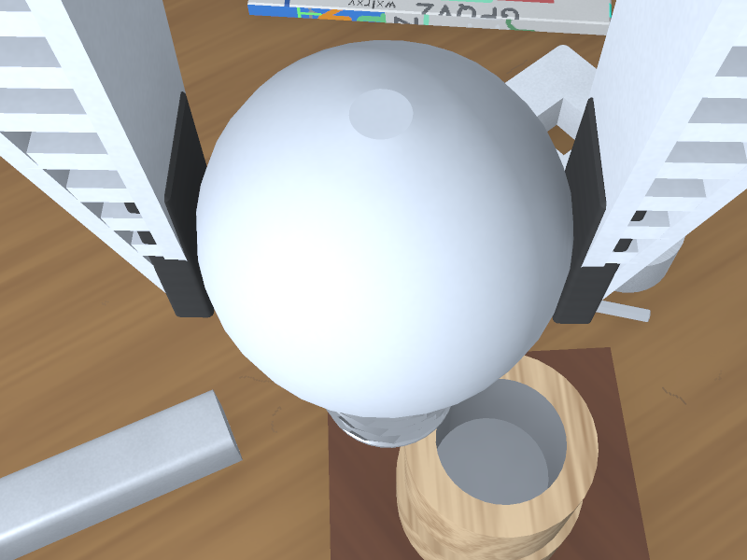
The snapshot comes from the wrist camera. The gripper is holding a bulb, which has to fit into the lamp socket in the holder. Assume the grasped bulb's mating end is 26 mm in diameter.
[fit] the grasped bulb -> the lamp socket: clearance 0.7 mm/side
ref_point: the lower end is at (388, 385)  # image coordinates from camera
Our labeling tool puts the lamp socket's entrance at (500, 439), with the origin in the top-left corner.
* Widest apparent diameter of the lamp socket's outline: 133 px
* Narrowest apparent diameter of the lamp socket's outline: 123 px
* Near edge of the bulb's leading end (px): (378, 444)
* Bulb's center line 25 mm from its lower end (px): (387, 329)
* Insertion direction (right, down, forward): [0.03, 0.47, 0.88]
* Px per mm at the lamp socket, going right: 4.8
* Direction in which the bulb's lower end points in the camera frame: [0.03, 0.47, 0.88]
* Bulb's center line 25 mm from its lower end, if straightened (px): (386, 329)
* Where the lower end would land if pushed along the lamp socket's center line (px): (390, 424)
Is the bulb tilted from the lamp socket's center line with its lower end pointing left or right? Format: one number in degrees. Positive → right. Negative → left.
-0.2
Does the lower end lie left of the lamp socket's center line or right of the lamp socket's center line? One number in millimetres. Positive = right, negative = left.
-23.5
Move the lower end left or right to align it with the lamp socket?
Right
